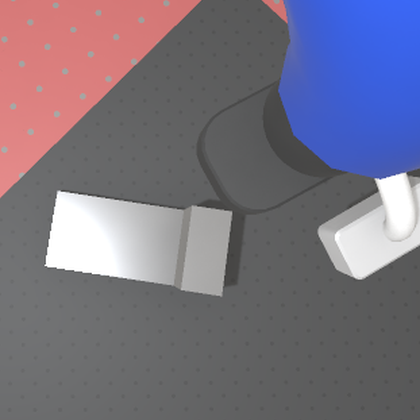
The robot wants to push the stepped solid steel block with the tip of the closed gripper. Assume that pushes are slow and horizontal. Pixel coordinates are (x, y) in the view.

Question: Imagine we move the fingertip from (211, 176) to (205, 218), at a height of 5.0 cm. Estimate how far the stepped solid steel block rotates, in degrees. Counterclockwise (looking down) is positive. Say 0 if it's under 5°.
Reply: -11
